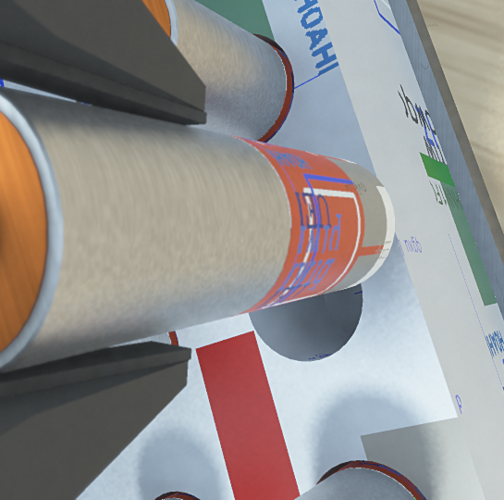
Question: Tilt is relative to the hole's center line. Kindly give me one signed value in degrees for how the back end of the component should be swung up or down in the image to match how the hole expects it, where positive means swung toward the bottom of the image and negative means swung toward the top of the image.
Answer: -3°
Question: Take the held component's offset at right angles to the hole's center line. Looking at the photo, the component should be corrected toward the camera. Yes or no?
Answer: No
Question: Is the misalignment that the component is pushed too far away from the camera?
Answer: No
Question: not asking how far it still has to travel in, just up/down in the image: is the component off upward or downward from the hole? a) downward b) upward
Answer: b
